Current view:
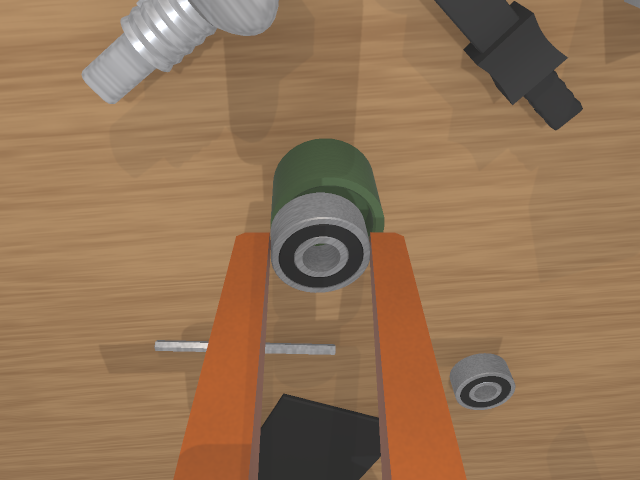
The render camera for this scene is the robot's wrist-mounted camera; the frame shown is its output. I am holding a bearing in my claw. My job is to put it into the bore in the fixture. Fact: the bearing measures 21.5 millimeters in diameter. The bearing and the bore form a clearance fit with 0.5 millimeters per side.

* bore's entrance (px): (327, 227)
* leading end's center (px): (318, 232)
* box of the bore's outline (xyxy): [281, 187, 373, 263]
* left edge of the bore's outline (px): (281, 231)
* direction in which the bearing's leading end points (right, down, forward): [-0.08, -0.63, 0.77]
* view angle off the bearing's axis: 39 degrees
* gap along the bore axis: 8 mm
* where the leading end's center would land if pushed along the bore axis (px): (316, 213)
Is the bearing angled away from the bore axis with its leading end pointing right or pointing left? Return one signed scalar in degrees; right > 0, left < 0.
-2
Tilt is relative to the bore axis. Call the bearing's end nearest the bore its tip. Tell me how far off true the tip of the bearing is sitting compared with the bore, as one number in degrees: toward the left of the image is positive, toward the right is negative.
2°
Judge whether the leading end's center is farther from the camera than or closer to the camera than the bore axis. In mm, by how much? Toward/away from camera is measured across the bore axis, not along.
4 mm closer
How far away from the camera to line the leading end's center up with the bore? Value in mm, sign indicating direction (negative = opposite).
4
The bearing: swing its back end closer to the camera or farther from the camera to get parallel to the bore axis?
closer
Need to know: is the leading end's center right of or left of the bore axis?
left
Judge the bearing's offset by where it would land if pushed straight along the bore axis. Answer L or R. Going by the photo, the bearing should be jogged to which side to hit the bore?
R
